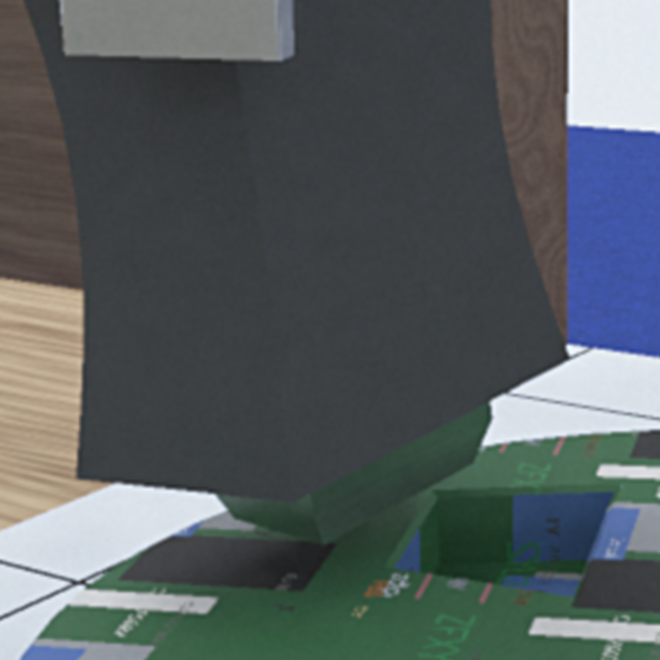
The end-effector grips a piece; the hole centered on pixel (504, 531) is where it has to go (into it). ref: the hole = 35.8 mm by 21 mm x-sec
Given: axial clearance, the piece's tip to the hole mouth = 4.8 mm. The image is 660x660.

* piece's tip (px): (344, 496)
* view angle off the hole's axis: 69.7 degrees
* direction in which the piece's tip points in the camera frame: [0.14, 0.93, 0.35]
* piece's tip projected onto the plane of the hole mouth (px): (346, 535)
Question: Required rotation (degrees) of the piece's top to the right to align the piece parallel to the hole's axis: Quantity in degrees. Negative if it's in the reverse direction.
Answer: 5.9
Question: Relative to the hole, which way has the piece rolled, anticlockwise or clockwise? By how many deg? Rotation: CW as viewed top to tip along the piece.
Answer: 23.5 degrees clockwise
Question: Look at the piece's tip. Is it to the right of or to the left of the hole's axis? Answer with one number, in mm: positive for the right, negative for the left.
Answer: -18.4
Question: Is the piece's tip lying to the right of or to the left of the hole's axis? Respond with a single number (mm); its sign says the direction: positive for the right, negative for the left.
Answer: -18.4
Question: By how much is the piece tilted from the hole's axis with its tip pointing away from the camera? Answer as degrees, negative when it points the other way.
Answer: -1.5
